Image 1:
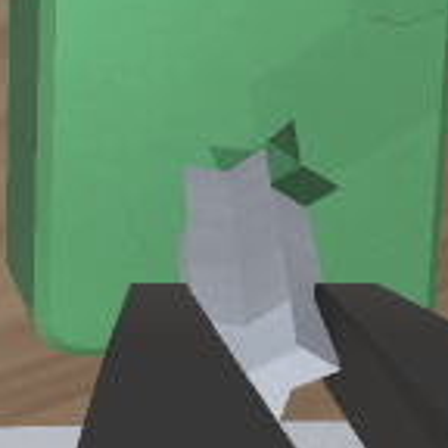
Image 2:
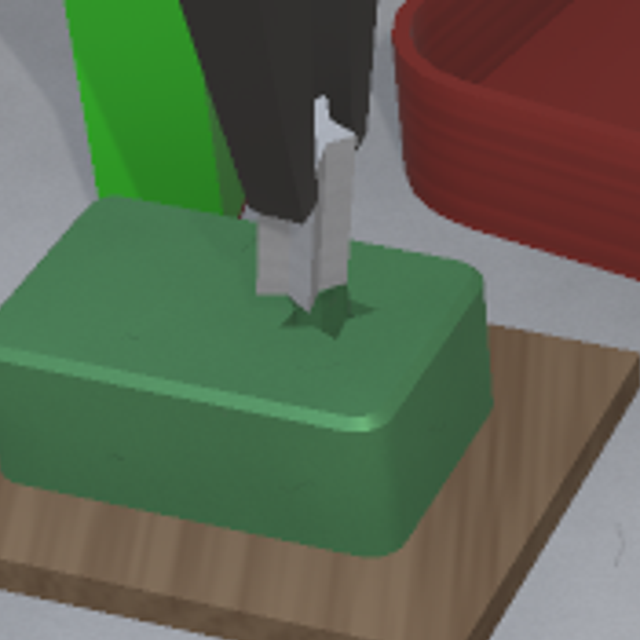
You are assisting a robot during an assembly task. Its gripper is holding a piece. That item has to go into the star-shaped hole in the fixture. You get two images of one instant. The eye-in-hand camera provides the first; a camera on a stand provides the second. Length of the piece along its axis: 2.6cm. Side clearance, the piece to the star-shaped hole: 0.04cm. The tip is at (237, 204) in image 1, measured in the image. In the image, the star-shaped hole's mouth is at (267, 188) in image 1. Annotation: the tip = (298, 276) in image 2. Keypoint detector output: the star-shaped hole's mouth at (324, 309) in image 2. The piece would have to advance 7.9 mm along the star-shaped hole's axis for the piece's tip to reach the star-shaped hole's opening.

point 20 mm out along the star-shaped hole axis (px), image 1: (338, 246)
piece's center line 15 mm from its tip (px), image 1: (247, 292)
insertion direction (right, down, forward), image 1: [-0.04, -0.21, 0.98]
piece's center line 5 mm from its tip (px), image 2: (299, 249)
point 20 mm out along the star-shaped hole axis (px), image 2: (308, 170)
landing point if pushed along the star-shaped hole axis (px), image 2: (305, 330)
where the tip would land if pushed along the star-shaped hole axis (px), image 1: (213, 184)

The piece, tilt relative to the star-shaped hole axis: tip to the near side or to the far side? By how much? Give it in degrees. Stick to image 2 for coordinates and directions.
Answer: 16 deg to the far side

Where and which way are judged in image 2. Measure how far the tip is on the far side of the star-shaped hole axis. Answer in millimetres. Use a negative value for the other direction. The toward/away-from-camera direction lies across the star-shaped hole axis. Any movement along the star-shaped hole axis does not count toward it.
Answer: -4.1

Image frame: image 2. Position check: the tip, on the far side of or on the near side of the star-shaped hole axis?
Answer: near side

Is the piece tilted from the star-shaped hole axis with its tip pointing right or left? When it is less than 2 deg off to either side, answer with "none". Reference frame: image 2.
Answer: left

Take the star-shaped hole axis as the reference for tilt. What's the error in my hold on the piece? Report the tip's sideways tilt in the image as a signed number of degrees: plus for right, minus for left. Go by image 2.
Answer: -6°
